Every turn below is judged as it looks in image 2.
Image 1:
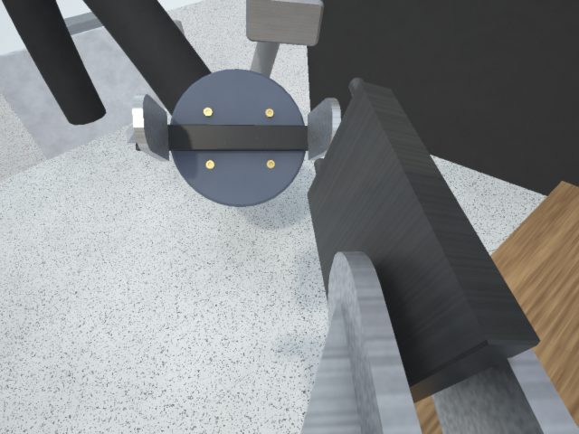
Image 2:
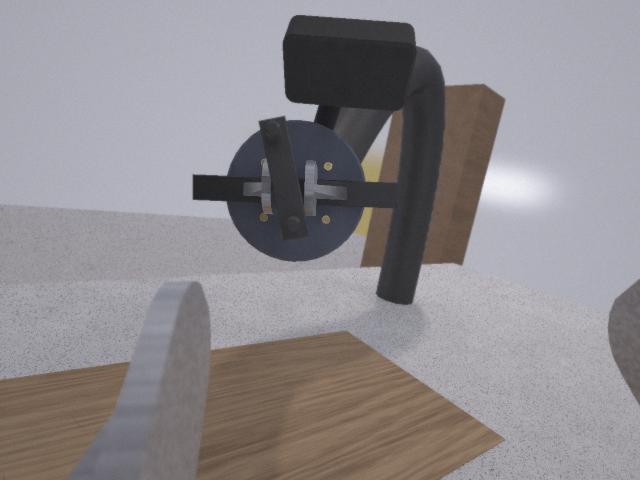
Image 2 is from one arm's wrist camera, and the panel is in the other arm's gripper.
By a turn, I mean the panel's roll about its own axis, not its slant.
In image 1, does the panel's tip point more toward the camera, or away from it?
away
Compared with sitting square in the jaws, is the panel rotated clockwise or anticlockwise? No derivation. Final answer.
anticlockwise
